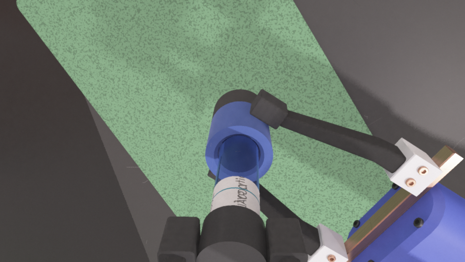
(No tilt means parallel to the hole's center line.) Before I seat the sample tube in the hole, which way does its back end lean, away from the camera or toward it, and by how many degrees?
Away from the camera, by 2 degrees.
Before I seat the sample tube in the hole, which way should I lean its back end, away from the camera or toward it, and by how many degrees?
Toward the camera, by 2 degrees.
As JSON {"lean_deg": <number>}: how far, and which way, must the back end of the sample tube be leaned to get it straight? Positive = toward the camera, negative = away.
{"lean_deg": 2}
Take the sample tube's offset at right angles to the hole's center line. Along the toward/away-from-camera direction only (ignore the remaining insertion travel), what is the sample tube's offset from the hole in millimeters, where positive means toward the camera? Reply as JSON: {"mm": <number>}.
{"mm": 3}
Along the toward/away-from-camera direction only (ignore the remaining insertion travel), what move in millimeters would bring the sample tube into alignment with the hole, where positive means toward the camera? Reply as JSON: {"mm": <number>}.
{"mm": -3}
